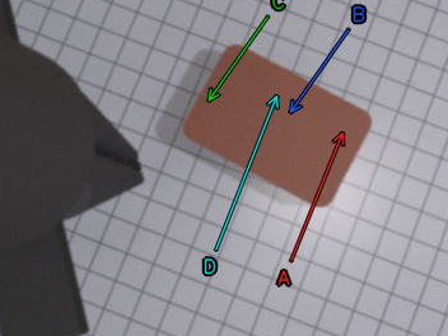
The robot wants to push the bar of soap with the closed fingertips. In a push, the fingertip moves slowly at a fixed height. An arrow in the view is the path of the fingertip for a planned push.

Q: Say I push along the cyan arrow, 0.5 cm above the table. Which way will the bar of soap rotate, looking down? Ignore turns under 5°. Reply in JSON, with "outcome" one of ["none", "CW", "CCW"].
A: {"outcome": "CW"}

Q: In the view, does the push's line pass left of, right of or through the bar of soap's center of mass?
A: Left of it

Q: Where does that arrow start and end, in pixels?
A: From (215, 250) to (276, 96)
